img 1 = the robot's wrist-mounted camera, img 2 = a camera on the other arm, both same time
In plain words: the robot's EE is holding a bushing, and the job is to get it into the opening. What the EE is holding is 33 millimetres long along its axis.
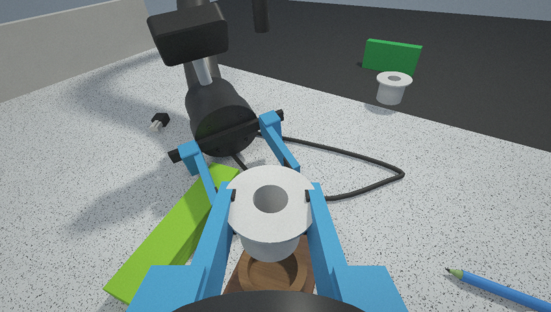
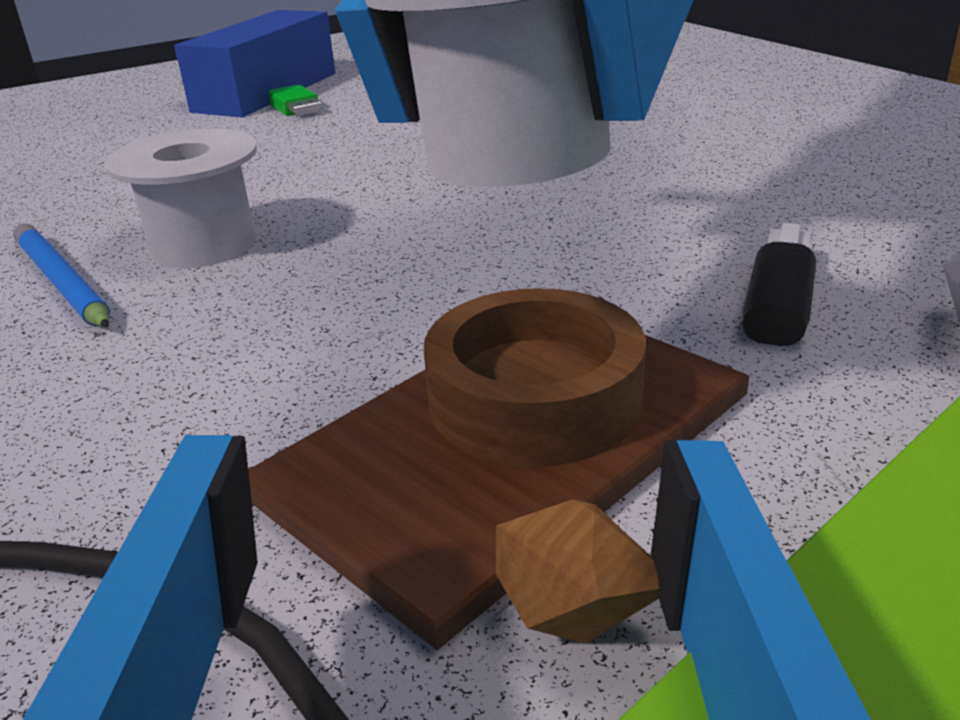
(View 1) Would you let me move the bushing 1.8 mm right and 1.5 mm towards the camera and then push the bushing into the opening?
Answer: Not yet. That move goes the wrong way. Tilt the bushing's rear end 5° left, pivoting on its lower end. Move the bushing 1.8 mm left and 1.5 mm towards the camera. Then push it straight in.
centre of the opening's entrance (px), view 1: (272, 266)
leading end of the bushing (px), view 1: (270, 232)
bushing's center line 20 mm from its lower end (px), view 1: (270, 213)
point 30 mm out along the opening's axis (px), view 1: (269, 246)
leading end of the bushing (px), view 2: (518, 155)
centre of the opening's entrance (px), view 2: (533, 339)
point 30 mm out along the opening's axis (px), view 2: (530, 213)
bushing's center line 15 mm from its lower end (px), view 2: (510, 77)
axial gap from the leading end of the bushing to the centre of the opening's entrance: 42.7 mm
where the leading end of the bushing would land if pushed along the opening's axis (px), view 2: (524, 342)
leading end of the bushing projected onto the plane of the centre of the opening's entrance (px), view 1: (274, 264)

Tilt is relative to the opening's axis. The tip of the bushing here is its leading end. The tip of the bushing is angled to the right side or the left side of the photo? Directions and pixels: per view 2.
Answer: It is angled to the right side.

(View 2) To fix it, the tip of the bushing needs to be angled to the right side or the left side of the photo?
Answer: It needs to be angled to the left side.

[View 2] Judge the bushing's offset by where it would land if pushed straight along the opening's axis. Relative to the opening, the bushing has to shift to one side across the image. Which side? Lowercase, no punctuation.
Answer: right
